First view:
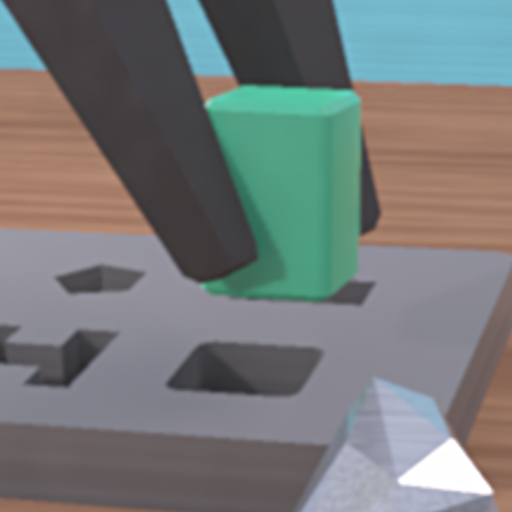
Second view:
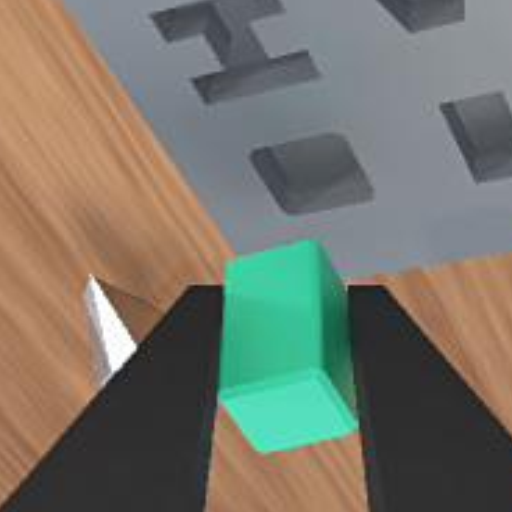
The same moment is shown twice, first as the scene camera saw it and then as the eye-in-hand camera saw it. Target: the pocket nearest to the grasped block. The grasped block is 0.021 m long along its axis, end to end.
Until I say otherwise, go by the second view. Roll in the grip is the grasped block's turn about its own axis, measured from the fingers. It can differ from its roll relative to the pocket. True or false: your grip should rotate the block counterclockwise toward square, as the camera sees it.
False

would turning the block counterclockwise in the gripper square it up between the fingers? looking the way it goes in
no

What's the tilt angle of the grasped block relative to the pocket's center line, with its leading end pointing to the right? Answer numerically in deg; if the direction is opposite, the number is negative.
-6

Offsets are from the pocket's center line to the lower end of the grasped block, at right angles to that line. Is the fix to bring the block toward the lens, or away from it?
Toward the lens, 7.7 mm.

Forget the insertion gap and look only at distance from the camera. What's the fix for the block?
Move it toward the camera.

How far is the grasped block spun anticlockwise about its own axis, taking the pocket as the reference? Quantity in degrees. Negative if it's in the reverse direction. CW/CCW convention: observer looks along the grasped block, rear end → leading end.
-2

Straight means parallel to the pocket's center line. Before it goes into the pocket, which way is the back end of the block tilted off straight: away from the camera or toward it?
The back end is tilted 2° toward the camera.
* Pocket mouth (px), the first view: (246,368)
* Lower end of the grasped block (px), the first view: (281,286)
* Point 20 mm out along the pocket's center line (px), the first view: (239,201)
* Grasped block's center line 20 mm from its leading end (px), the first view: (282,104)
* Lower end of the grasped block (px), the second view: (287,275)
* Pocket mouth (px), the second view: (312,175)
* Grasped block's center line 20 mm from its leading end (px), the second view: (287,410)
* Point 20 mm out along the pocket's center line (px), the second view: (300,293)
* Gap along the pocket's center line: 12.1 mm
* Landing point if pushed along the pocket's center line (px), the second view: (296,206)
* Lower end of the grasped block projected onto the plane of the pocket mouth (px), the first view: (284,388)

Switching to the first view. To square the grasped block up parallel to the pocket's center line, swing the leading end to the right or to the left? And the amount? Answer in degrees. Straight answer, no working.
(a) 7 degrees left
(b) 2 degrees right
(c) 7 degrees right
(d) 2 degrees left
b

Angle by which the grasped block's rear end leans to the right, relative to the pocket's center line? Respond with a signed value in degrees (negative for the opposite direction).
+2
